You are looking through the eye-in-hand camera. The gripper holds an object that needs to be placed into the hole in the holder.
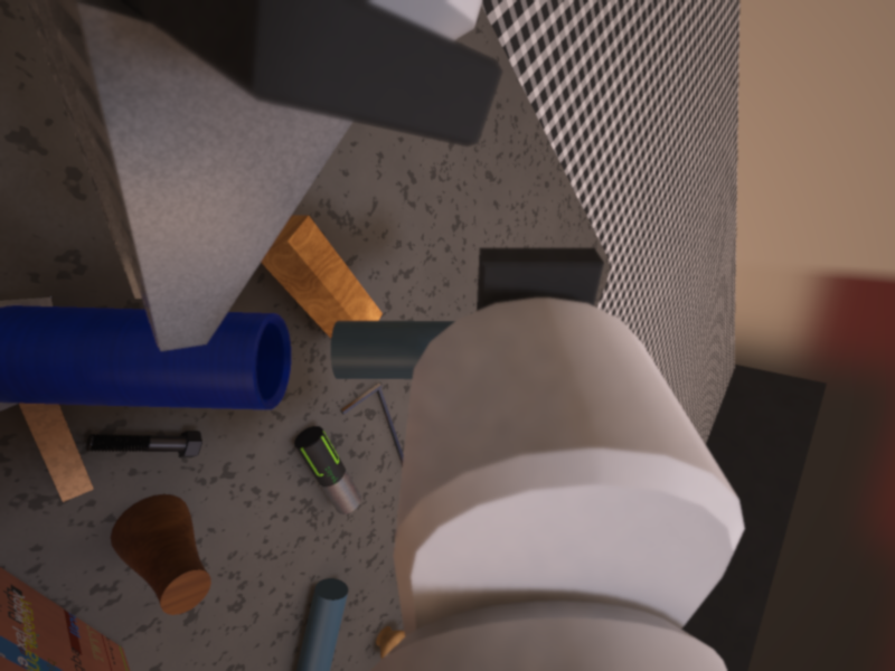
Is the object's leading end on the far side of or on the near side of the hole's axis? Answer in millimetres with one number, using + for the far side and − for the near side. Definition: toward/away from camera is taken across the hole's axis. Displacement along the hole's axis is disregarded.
4.9

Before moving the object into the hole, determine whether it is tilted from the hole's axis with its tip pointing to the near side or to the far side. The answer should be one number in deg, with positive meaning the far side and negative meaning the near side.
1.0

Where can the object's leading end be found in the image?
[338, 349]

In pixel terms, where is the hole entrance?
[275, 361]

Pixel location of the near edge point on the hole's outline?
[258, 361]

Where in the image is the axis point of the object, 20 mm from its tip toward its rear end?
[405, 349]

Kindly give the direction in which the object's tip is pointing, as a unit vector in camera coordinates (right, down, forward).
[-1.00, 0.00, 0.00]

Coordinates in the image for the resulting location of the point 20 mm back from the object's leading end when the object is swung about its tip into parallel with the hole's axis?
[405, 351]

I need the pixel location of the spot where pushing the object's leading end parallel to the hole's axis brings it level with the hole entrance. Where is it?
[282, 348]

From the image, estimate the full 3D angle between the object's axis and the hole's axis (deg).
1.9°
